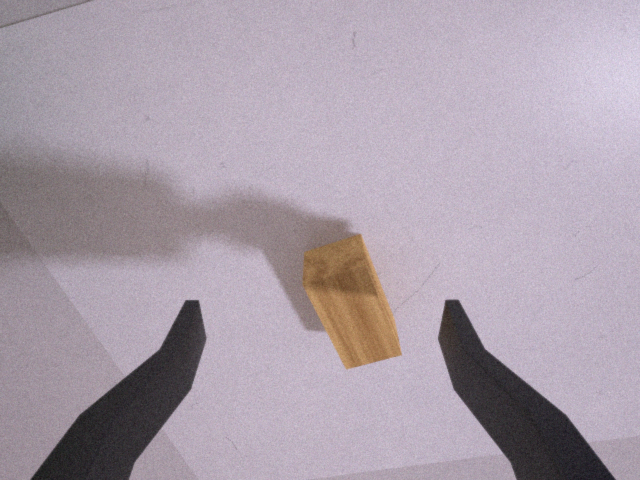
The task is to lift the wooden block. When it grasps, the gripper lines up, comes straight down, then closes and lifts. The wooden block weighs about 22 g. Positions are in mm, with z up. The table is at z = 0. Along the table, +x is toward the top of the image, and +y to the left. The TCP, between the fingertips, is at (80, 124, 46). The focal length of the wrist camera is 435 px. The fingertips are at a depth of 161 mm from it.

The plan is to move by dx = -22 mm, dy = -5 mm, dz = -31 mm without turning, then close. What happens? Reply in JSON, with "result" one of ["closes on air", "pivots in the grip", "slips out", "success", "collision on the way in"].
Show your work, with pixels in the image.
Open fingertips: (236, 309) and (428, 309)
Their height above the table: 16 mm
Way in: clear.
The fingers overlap it by 9 mm from their tips.
Width at the pads: 31 mm
Once gripped, the pads press on it head-on.
Weight: about 22 g
Center of mass: (353, 303), 1 mm horizontally from the middle of where it's gripped
The pads can hold that.
Answer: {"result": "success"}

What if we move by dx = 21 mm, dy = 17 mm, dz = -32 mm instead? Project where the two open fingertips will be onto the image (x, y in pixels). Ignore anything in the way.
(172, 227) and (389, 227)

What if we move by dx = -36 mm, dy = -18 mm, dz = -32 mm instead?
(266, 331) and (452, 331)
